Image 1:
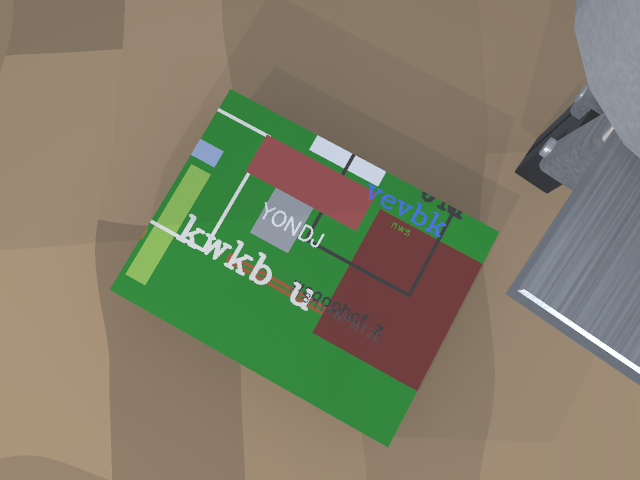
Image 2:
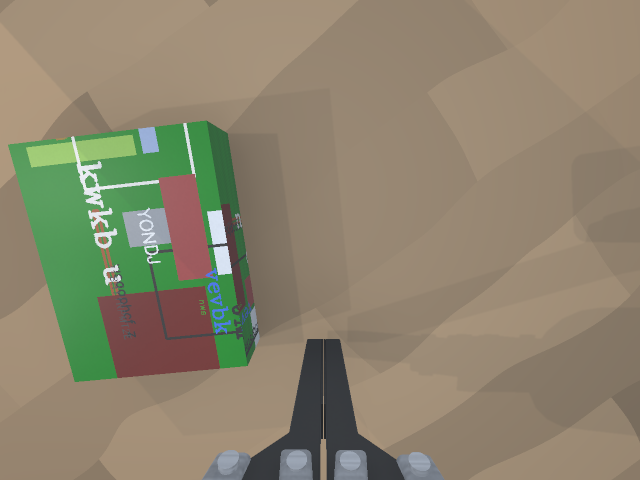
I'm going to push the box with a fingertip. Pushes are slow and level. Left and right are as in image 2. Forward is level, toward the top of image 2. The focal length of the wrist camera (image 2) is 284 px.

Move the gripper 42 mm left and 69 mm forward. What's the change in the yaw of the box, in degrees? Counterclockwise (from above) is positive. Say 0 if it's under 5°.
14

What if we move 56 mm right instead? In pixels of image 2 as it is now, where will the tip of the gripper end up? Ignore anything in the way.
[455, 353]
